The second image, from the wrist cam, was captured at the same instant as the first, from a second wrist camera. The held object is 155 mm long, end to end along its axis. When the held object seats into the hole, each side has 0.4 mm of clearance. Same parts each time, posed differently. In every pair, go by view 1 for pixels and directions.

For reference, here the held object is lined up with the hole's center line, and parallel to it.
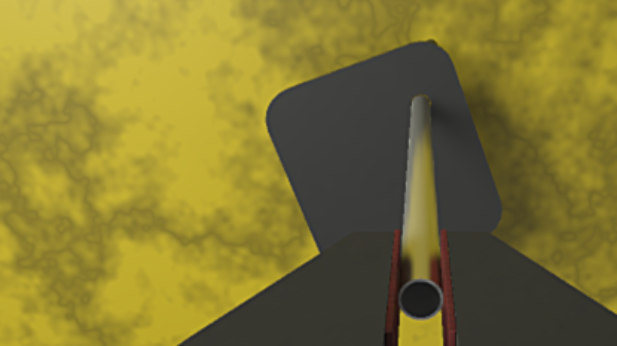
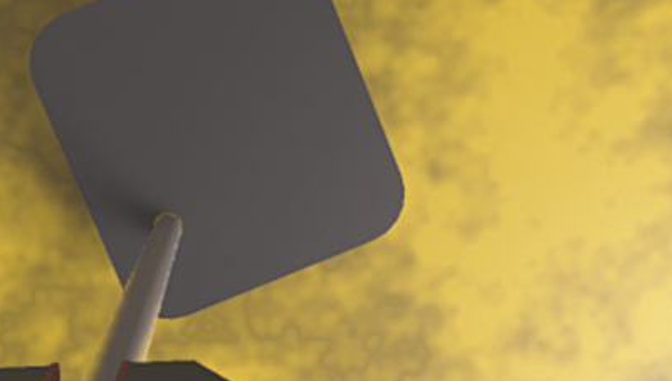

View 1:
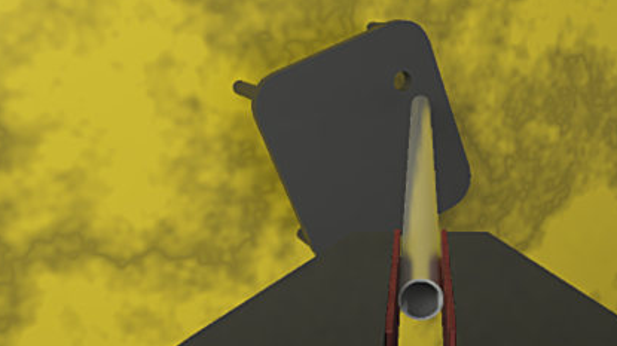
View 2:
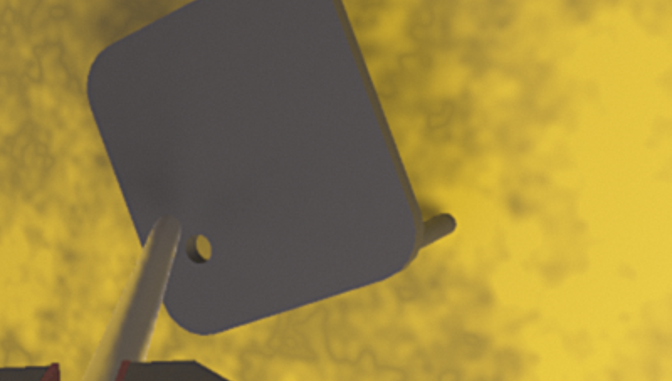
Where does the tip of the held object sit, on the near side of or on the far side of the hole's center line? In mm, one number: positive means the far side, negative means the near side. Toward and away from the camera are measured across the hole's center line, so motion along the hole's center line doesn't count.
2.2
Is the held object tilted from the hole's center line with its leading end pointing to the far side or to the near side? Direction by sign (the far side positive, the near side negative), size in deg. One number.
28
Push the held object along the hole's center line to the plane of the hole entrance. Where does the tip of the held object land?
(404, 100)
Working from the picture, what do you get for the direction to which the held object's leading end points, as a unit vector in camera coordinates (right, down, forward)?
[0.00, -0.29, 0.96]
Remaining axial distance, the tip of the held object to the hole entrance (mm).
11.3 mm
